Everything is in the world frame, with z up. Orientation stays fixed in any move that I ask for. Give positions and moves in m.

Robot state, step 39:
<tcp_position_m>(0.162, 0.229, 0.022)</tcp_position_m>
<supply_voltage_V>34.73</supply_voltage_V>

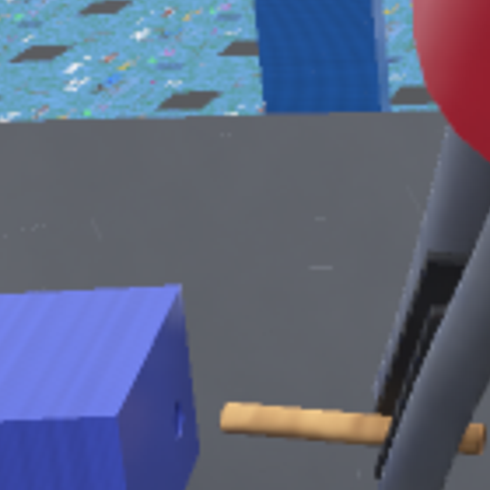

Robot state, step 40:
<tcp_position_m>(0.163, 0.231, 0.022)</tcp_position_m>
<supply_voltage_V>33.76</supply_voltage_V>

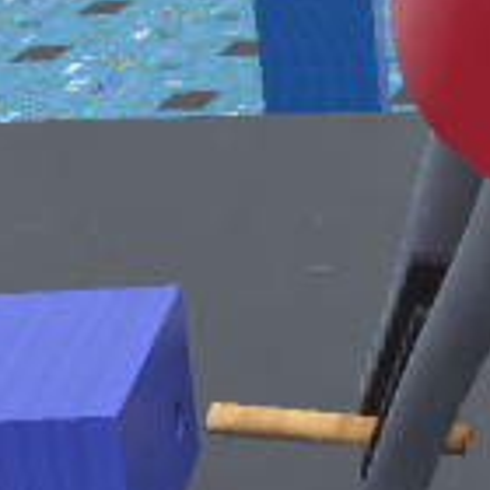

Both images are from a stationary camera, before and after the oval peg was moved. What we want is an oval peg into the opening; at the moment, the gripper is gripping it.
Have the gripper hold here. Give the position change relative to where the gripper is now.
(0.000, 0.000, 0.000)
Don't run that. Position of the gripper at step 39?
(0.162, 0.229, 0.022)
